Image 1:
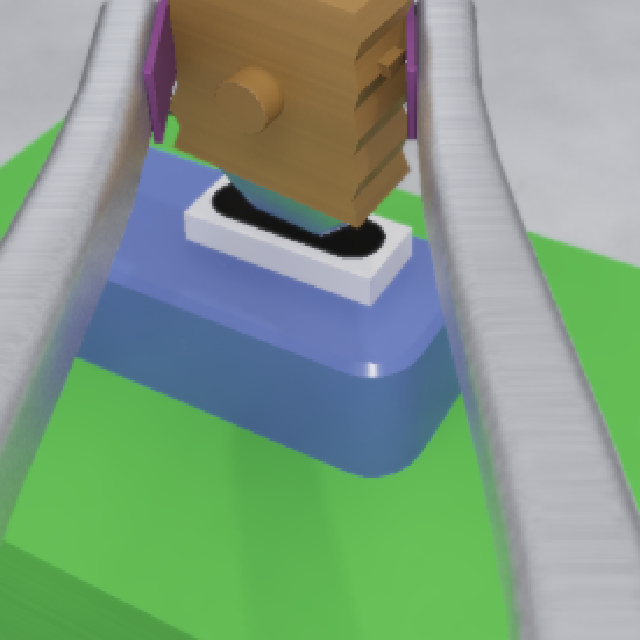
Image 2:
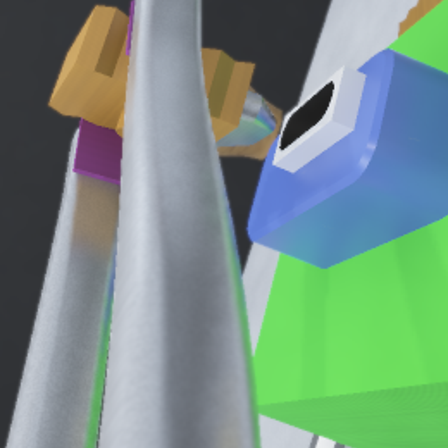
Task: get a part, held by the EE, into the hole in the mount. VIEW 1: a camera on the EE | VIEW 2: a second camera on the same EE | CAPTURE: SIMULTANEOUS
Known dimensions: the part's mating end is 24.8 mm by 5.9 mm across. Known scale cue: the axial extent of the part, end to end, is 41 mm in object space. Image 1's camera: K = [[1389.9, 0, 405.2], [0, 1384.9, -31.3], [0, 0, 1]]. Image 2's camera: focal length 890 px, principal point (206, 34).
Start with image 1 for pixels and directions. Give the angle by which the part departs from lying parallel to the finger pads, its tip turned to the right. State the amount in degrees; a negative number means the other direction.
-2
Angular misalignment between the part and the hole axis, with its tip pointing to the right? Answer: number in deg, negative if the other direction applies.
-1
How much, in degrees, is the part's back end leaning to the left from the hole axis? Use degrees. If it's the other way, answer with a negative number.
-1
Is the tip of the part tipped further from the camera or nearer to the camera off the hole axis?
further
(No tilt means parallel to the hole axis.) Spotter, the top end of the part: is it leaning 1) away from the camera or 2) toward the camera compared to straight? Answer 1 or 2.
2
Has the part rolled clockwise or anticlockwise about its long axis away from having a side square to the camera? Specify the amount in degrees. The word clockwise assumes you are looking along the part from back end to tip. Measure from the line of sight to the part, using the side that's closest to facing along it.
clockwise, 35 deg
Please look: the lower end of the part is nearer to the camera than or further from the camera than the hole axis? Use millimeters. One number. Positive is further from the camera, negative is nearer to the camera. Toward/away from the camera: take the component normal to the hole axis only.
-11
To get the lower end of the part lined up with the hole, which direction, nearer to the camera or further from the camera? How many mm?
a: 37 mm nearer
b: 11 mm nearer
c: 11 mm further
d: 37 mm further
c
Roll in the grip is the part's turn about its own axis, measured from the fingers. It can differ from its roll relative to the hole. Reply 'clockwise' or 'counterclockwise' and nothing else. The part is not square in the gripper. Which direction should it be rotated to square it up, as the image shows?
counterclockwise
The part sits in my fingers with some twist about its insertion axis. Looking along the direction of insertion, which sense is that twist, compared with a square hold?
Clockwise
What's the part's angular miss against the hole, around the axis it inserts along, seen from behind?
3 degrees clockwise
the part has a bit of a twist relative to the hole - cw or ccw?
cw
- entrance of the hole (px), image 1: (297, 218)
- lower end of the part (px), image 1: (291, 214)
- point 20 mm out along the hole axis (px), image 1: (291, 104)
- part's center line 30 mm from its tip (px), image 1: (288, 33)
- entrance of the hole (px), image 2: (305, 117)
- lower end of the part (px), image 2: (263, 132)
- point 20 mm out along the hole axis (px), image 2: (219, 82)
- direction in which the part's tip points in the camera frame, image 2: [0.91, 0.37, 0.20]
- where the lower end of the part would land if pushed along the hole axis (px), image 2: (305, 149)
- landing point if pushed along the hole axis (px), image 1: (294, 267)
